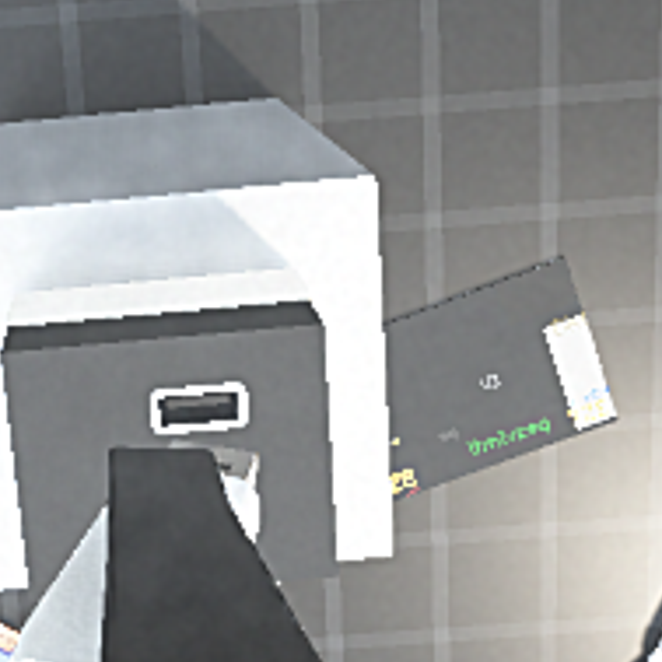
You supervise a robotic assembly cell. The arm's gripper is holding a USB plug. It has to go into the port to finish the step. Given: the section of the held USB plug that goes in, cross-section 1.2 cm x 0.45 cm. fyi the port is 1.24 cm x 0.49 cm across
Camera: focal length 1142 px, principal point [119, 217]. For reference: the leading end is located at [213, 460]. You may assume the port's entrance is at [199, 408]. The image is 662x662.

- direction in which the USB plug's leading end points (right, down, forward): [0.31, -0.25, 0.92]
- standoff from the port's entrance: 18.2 mm
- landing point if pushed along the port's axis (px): [203, 410]

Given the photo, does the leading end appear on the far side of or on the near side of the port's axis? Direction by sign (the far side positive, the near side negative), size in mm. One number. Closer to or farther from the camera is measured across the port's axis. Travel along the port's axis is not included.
0.4

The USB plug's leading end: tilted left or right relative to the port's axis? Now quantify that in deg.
Unclear from this view: probably between 7° right and 35° right. A closer look or another angle would help.

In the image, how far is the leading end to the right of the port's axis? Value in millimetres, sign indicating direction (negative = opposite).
0.7

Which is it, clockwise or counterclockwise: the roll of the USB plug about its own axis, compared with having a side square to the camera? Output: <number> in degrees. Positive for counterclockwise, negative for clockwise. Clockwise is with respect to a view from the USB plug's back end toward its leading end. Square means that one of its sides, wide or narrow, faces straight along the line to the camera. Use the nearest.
23

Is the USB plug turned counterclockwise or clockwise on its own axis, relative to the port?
clockwise
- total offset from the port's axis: 0.8 mm
